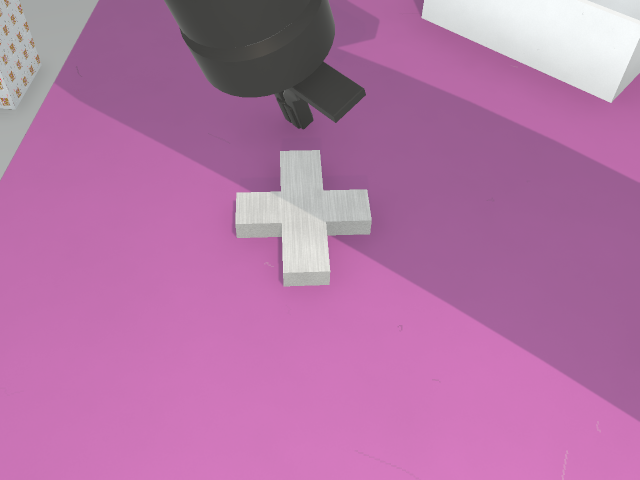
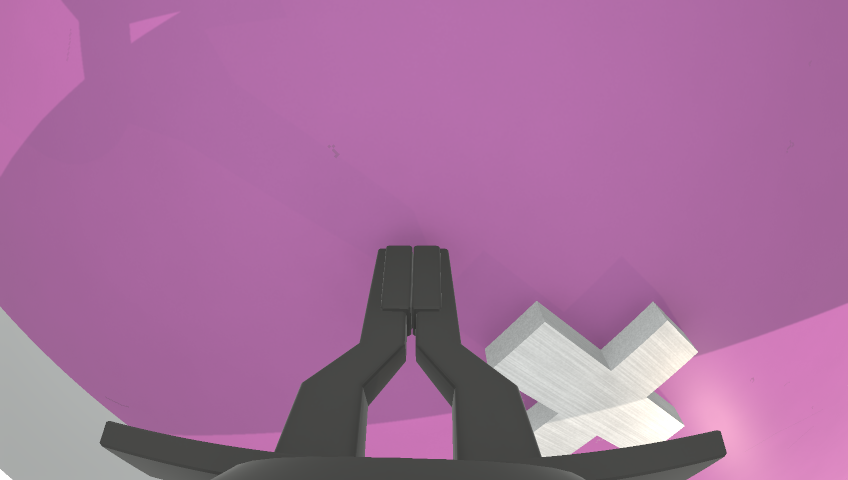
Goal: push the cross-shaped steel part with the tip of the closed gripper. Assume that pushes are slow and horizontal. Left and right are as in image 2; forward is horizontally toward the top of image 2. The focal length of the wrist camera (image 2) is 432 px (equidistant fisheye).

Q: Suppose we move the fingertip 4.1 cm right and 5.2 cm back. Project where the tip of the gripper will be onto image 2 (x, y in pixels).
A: (536, 397)

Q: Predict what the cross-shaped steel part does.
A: It slides, and turns counterclockwise by about 20° (seen from above).
